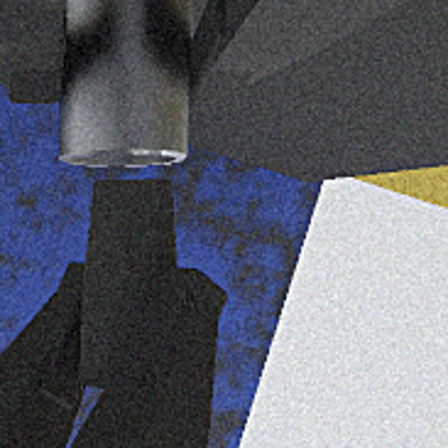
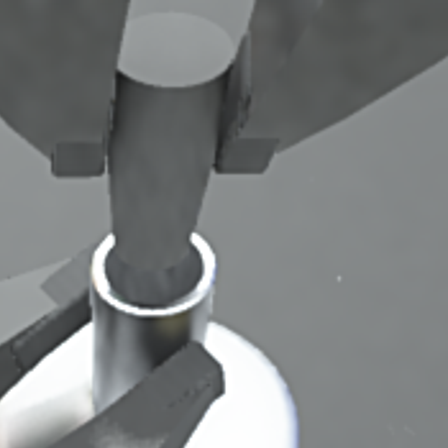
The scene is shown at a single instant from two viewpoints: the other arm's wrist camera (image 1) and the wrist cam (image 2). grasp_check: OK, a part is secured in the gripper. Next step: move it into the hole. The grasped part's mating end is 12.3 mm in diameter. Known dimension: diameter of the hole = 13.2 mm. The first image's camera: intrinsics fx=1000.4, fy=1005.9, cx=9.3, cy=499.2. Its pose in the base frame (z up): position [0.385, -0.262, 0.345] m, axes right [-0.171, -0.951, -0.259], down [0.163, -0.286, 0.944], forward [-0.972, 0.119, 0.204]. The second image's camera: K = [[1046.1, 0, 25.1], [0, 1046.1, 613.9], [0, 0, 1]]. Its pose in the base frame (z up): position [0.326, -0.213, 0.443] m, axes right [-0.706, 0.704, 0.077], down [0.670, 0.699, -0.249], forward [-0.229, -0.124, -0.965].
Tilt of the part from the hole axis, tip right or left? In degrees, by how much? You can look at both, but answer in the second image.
left, 2.0°
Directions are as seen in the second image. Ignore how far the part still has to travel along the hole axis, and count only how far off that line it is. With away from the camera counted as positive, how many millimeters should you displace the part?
-1.5 mm
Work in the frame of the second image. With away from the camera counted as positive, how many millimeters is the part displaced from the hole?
1.5 mm
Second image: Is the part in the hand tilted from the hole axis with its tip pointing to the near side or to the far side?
near side
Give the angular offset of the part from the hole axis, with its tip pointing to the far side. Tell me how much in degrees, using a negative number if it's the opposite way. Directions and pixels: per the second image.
-2.7
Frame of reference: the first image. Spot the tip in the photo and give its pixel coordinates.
[132, 180]
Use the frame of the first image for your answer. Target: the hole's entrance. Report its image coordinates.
[122, 160]
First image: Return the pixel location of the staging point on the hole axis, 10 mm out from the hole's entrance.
[120, 243]
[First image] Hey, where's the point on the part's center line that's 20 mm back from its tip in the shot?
[129, 341]
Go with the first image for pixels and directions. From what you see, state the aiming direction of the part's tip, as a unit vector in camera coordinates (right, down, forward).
[-0.01, -0.96, -0.28]
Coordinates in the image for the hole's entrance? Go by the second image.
[153, 265]
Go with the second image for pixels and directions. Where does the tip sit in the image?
[151, 242]
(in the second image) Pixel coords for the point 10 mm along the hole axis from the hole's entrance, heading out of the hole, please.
[157, 202]
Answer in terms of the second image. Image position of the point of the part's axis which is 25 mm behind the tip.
[170, 51]
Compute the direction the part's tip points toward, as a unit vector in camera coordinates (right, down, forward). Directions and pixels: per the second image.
[0.02, 0.49, 0.87]
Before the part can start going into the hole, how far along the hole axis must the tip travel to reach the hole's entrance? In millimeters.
2.3 mm
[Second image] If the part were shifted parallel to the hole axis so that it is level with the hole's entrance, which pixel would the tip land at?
[150, 256]
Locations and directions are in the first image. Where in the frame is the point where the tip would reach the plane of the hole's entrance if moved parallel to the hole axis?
[133, 160]
